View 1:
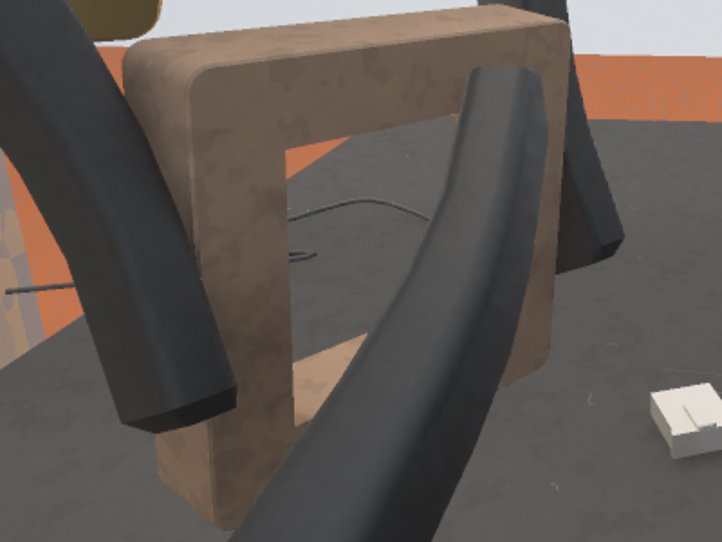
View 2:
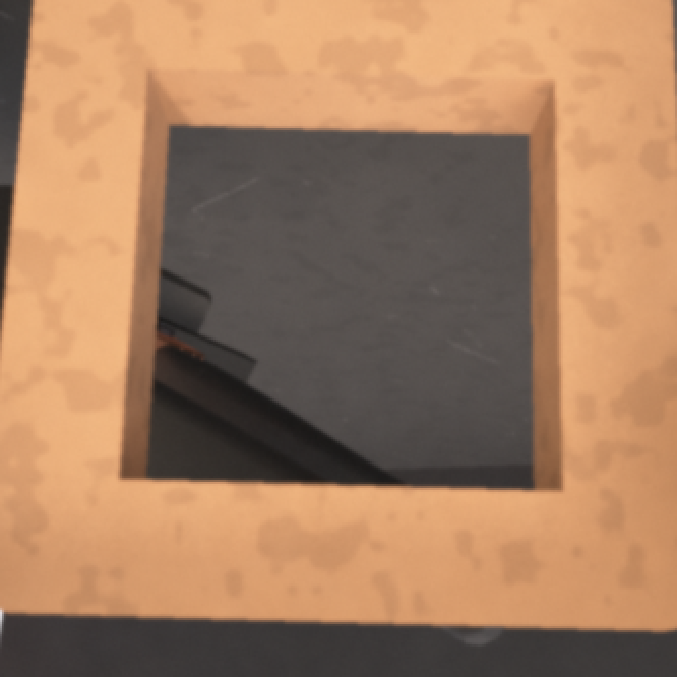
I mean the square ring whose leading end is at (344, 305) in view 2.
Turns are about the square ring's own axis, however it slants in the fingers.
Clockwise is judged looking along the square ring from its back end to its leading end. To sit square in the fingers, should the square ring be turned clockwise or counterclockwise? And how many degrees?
Counterclockwise, 2 degrees
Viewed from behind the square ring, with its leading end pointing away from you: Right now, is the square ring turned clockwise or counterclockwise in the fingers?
Clockwise
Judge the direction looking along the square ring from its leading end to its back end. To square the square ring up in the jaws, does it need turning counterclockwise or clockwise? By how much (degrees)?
Clockwise, 2 degrees
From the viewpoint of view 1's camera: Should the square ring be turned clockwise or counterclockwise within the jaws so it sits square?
Clockwise
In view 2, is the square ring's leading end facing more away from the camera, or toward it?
Away
